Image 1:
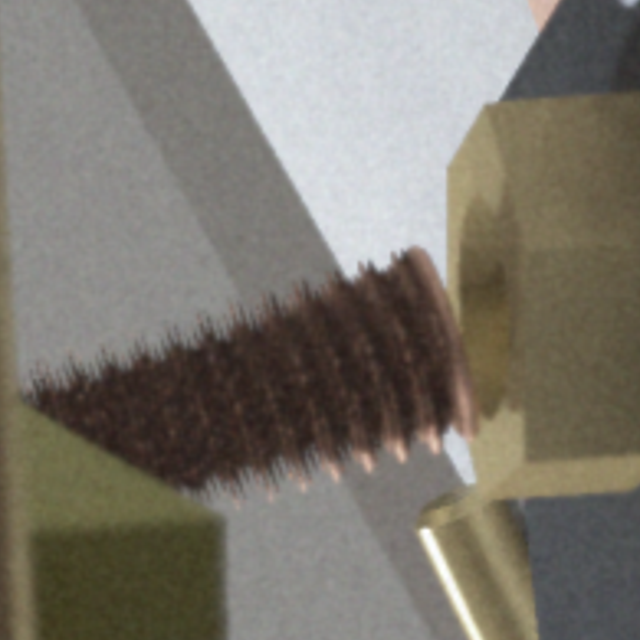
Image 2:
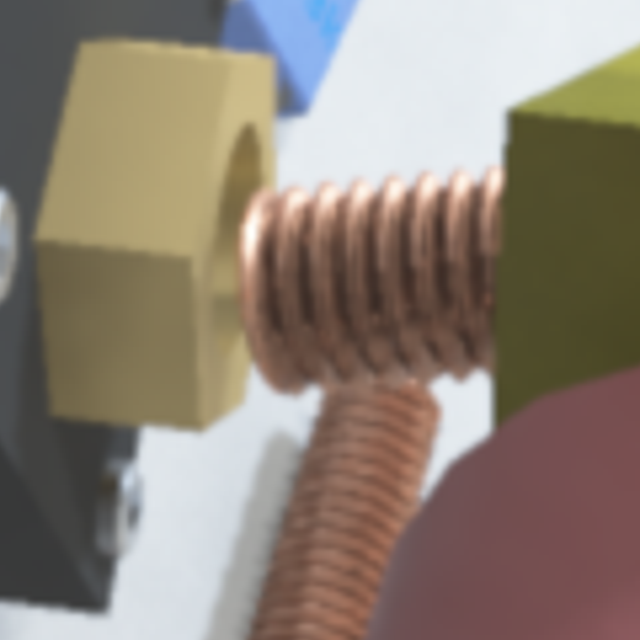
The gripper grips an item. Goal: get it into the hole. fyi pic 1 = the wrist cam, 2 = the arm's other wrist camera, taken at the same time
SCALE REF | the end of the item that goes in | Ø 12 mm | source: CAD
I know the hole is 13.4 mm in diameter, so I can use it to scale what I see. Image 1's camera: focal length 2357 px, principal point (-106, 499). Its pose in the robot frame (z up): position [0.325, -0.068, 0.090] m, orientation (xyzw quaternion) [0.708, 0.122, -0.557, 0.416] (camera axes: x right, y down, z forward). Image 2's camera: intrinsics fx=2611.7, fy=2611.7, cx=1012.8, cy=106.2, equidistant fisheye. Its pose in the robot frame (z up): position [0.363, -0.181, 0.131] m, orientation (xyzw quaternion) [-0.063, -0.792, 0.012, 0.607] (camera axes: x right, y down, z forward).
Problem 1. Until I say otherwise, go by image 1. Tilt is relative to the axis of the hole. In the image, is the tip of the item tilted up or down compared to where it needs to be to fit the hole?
up
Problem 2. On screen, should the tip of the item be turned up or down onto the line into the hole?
down
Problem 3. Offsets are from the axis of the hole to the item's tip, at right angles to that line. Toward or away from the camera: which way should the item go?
Away from the camera
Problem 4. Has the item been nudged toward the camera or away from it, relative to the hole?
Toward it
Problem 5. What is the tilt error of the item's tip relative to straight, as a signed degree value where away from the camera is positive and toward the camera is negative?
-4°
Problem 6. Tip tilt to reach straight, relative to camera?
4° away from the camera.
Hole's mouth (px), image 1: (482, 307)
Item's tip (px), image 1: (449, 340)
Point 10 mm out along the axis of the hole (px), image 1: (310, 319)
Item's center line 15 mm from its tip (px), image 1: (192, 417)
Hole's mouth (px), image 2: (238, 238)
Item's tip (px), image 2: (269, 293)
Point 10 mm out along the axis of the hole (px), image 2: (407, 257)
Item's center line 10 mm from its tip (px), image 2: (440, 277)
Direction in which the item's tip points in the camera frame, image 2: [-0.99, 0.10, 0.03]
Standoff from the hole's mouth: 3.0 mm
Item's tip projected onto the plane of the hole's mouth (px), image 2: (218, 287)
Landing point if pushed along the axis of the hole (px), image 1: (502, 336)
